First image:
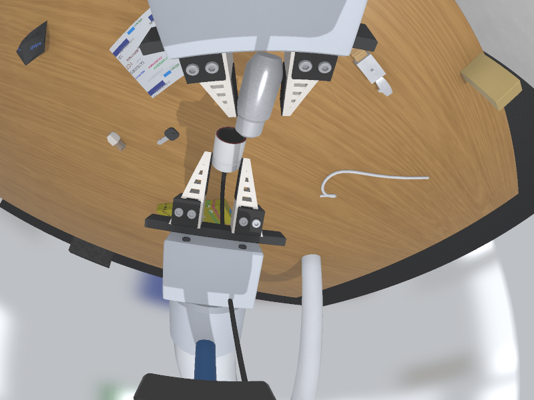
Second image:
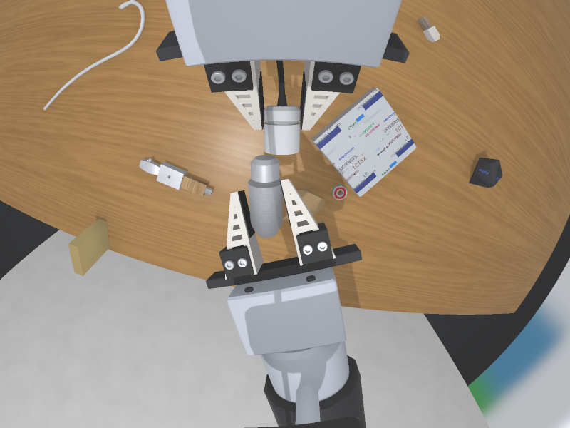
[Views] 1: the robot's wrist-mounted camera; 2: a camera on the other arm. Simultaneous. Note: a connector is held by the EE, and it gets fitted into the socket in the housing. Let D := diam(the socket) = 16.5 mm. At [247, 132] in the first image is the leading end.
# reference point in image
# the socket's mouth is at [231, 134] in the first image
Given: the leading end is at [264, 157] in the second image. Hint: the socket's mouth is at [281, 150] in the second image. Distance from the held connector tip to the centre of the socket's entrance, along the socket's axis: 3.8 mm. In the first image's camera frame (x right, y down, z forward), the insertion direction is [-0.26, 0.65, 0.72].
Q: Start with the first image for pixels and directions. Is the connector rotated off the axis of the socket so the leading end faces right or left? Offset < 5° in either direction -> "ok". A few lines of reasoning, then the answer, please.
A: Leading end at [247, 132]
30 mm back along its center line: [260, 86]
If it were straight, that would be at [260, 86]
The difference has a component of 0.0 px right
At about 1.92 px/mm, that's 0.0 / 1.92 = 0.0 mm
Its tail end leans asin(0.0 / 30) = 0° that way
So: ok

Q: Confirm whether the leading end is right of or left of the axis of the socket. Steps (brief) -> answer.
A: Leading end at [247, 132], socket at [231, 134]
Gap along the axis ≈ 3.8 mm
Pushed straight in, it lands at [246, 138]
Its miss has a component of 15.2 px right
Scale that way ≈ 1.67 px/mm
Offset = 15.2 / 1.67 = 9.1 mm
So: right
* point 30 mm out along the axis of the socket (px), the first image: [241, 89]
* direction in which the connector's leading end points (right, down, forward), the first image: [-0.26, 0.65, 0.72]
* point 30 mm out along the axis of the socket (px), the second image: [281, 200]
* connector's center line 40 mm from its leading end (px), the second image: [266, 221]
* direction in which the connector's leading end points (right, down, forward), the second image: [0.01, -0.87, -0.48]
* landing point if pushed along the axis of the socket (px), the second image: [264, 150]
